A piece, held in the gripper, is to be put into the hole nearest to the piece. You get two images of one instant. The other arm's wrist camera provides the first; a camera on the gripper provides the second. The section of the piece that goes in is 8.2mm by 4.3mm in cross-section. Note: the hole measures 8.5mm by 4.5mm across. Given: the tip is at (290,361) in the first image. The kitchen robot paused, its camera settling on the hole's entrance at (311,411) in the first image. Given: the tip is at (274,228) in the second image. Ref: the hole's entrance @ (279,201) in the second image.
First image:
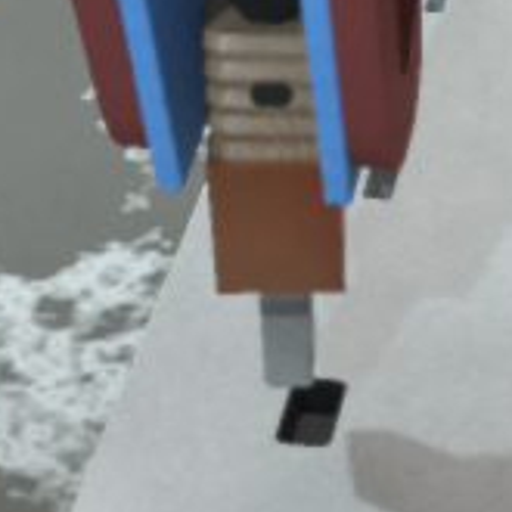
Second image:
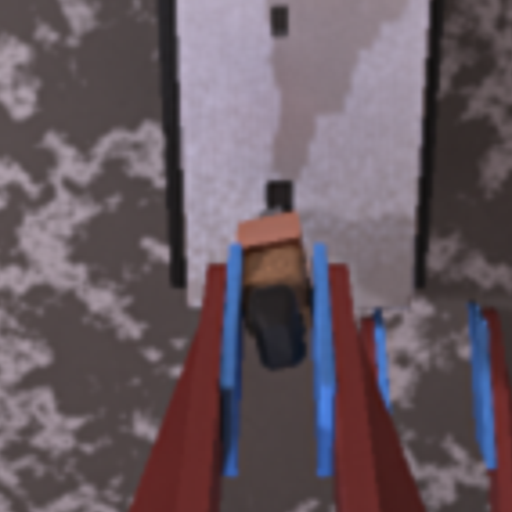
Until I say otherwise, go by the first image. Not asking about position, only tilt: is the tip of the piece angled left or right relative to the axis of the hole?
left
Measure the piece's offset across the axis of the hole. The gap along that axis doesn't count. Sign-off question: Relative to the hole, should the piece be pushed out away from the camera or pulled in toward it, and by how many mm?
Out away from the camera, 1.4 mm
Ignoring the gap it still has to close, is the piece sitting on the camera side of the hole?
Yes
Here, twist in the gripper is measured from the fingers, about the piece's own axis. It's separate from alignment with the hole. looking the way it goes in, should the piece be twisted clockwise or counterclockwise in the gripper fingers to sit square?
clockwise
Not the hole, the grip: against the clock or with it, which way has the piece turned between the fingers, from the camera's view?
against
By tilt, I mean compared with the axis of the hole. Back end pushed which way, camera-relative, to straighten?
Toward the camera.
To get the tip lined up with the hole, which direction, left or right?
right
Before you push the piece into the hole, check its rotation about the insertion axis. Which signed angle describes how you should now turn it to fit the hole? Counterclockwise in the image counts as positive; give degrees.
-11°
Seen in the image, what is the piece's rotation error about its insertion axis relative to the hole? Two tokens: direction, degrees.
anticlockwise 11
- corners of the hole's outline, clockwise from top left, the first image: (297,378), (344,383), (326,445), (277,440)
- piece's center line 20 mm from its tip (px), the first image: (278,159)
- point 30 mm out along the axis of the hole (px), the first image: (281,138)
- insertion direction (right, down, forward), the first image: [-0.04, 0.68, 0.73]
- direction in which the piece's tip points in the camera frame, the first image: [-0.06, 0.77, 0.64]
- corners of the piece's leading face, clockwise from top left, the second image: (259,211), (281,206), (289,245), (268,249)
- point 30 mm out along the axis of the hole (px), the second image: (280,286)
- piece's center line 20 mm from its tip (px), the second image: (275,273)
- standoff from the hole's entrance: 7.5 mm
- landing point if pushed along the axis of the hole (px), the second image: (274,209)
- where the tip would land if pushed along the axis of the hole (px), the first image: (297,423)
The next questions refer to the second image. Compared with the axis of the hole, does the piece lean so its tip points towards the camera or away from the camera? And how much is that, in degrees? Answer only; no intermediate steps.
7 degrees away
